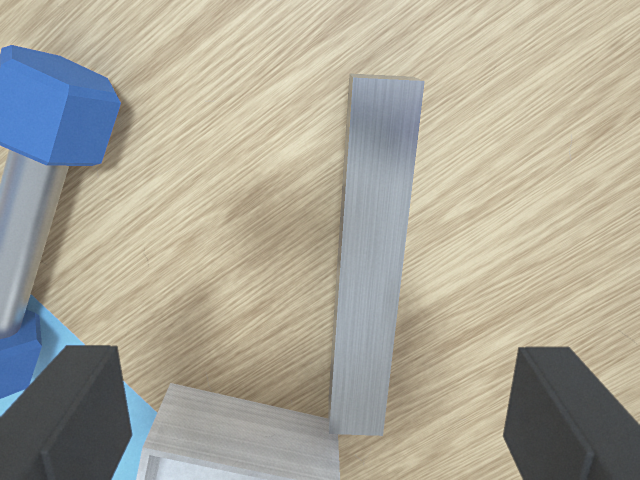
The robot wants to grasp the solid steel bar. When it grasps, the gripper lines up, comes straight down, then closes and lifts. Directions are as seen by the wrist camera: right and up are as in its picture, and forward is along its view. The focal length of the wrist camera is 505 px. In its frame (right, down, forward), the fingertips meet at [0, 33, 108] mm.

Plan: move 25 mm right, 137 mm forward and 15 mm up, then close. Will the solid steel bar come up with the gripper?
Yes
